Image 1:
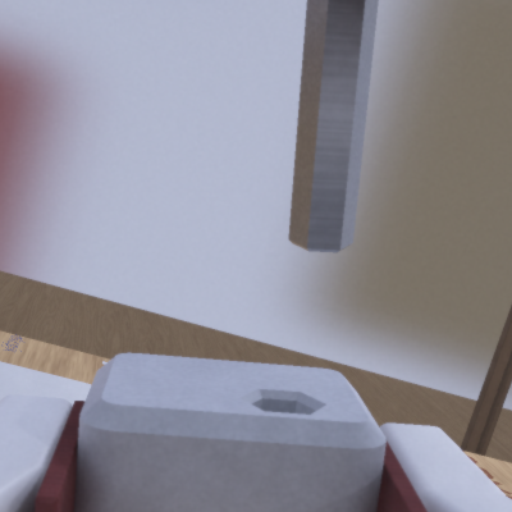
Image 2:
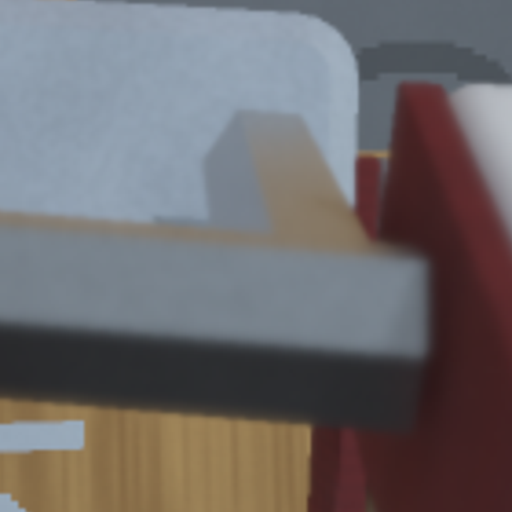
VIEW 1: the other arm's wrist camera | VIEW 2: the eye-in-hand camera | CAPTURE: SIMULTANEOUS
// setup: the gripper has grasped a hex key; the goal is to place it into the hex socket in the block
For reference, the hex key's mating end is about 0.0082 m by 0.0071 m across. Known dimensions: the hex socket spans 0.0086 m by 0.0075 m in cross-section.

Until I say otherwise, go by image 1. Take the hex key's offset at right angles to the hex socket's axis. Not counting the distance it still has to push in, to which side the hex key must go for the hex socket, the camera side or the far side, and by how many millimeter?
To the camera side, 8.3 mm.

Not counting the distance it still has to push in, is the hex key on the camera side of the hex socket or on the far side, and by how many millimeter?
On the far side, 8.3 mm.
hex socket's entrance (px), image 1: (283, 401)
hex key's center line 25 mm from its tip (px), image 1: (339, 37)
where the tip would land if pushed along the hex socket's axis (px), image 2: (240, 176)
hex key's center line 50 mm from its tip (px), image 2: (305, 291)
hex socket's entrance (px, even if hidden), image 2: (185, 283)
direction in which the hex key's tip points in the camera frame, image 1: [-0.06, 0.93, 0.37]

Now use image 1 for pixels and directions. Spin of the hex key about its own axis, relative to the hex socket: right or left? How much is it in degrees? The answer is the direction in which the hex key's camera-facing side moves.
left, 1 degree
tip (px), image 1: (320, 245)
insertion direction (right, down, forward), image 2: [-0.05, 0.18, 0.98]
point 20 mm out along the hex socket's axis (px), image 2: (206, 284)

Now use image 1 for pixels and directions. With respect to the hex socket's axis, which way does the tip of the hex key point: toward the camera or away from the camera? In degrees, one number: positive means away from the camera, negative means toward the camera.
10

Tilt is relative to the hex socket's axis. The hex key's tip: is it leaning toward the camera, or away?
away

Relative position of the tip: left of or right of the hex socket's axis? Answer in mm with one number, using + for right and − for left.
2.4
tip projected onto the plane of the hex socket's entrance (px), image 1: (304, 385)
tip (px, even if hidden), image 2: (264, 165)
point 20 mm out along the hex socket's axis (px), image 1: (301, 237)

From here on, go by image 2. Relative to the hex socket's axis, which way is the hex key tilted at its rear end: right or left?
left

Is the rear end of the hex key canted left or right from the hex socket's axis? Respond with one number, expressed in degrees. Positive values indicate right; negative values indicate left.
-3
